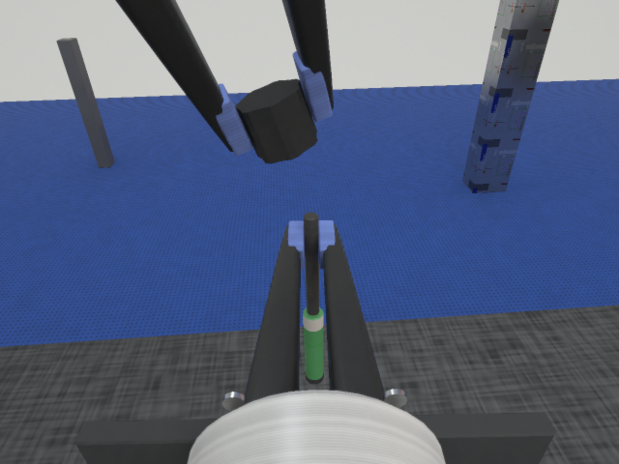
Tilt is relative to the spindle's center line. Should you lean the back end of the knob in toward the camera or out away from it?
away

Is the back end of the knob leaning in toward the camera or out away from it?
toward

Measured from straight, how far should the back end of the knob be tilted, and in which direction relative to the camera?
4°, away from the camera

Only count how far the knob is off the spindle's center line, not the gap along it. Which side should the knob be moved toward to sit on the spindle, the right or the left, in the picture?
right

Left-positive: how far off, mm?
7.8 mm

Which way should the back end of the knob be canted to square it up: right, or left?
It should be canted right.

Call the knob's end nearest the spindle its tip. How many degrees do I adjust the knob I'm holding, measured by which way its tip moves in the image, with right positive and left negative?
-18°
